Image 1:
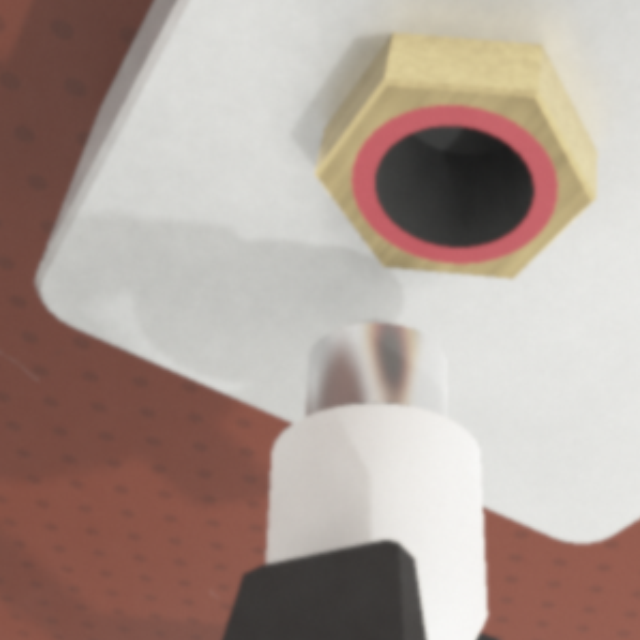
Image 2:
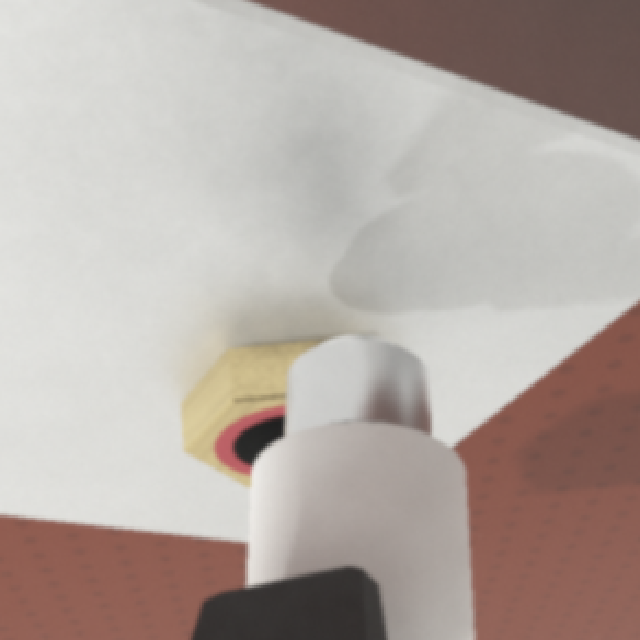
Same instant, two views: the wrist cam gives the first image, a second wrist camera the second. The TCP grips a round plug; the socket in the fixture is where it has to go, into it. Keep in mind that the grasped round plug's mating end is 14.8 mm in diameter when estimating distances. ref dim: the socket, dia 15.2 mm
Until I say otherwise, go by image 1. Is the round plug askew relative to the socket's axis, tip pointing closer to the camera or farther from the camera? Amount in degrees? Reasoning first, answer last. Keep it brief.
If it were straight, the round plug would be seen about 50° from end-on
It's seen about 54° from end-on
Its tail end leans 54 - 50 = 4° farther from the camera, so its tip points closer to the camera
Answer: 4 degrees closer
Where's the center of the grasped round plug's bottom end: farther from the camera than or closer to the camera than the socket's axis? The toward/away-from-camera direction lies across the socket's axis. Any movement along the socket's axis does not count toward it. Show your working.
Image 1: tip at [376, 347], socket at [454, 189]
Image 2: tip at [358, 364], socket at [295, 443]
Let g be the gap along the axis, d the offset away from image 1's camera, and s the offset to the right in image 1
s ≈ -5.4 mm
In image 1 it looks 17.4 mm out along the axis: 0.67 g + 0.74 d + 0.03 s = 17.4
In image 2 it looks -7.4 mm out along the axis: 0.89 g - 0.45 d - 0.04 s = -7.4
Solving: g = 2.4 mm, d = 21.6 mm
Answer: farther
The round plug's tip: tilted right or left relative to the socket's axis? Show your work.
Tip at [376, 347]
20 mm back along its center line: [375, 512]
If it were straight, that would be at [351, 501]
The difference has a component of 25.0 px right
At about 10.14 px/mm, that's 25.0 / 10.14 = 2.5 mm
Its tail end leans asin(2.5 / 20) = 7° that way, so its tip points left
Answer: left
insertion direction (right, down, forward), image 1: [0.11, -0.81, 0.57]
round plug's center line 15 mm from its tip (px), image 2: [358, 488]
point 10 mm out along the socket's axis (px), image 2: [303, 518]
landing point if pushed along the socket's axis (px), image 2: [355, 345]
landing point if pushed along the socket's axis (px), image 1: [379, 331]
